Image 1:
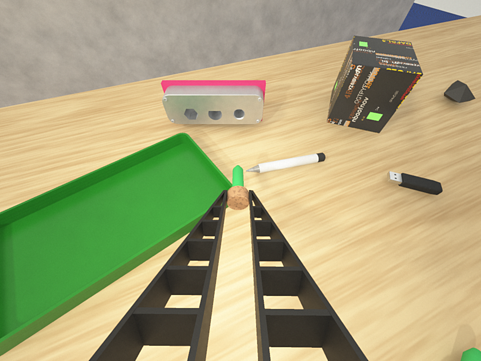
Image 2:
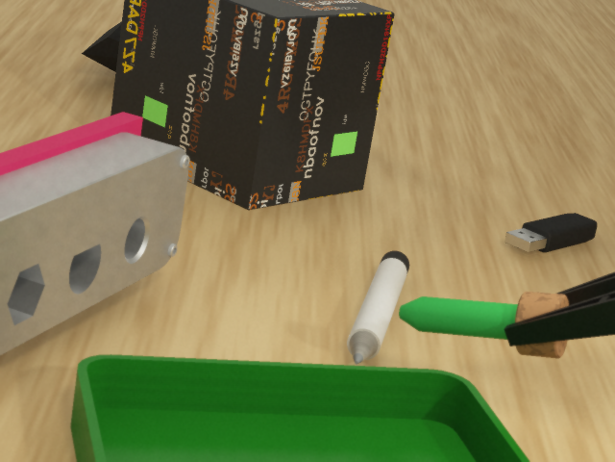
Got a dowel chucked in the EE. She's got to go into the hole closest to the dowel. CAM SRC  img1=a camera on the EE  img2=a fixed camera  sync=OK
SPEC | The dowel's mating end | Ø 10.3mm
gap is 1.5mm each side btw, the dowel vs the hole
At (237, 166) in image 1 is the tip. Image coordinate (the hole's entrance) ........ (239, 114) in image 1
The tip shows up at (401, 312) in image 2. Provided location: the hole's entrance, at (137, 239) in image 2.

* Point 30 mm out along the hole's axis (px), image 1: (238, 129)
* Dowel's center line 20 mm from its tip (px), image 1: (237, 180)
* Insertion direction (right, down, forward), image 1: [0.01, -0.81, 0.58]
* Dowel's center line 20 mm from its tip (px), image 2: (467, 318)
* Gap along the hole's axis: 89 mm
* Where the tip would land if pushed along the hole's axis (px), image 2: (138, 230)
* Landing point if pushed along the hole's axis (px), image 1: (239, 112)
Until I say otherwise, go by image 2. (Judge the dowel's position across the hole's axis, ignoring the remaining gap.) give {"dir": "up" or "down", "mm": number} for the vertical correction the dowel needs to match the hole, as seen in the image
{"dir": "down", "mm": 3}
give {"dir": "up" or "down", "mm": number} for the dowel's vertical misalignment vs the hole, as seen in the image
{"dir": "up", "mm": 3}
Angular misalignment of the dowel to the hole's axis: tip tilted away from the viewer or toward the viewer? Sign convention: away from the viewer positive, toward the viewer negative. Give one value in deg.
+3.5
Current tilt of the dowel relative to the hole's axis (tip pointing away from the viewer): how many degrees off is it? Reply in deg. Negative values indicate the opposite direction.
+3.5
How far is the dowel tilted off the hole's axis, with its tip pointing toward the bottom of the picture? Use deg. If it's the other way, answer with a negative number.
+11.6
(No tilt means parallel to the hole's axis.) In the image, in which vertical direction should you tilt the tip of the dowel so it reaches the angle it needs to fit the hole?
Up
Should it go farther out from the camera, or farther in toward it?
Farther out from the camera, 1 mm.
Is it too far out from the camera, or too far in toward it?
Too far in toward the camera, 1 mm.
